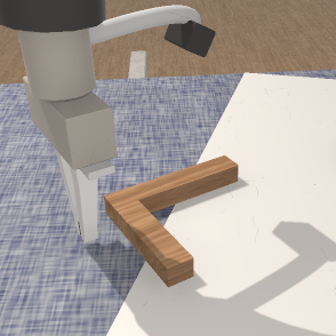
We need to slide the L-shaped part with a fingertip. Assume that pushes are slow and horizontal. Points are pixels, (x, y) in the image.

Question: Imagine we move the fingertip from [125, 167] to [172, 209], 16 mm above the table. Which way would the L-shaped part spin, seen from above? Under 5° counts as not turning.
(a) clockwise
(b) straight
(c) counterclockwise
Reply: b
